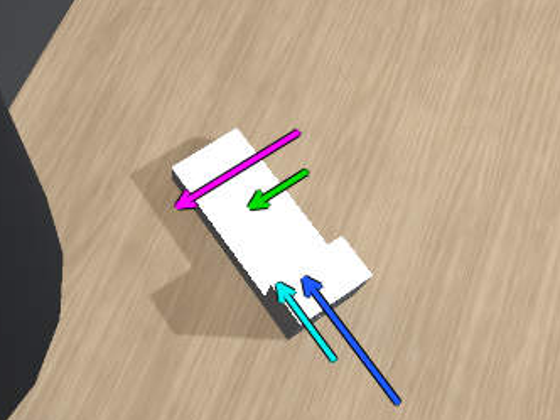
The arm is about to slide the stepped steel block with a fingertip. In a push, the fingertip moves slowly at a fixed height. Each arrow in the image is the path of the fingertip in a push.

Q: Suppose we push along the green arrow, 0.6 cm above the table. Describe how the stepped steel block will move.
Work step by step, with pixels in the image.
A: The push goes from (305, 172) to (251, 206).
In the image, it goes mostly left.
The center of mass is at (274, 243).
The push's line passes above the center of mass.
Pushing left, above the center of mass, turns it counterclockwise.
Answer: It slides, and turns counterclockwise by about 20° (seen from above).
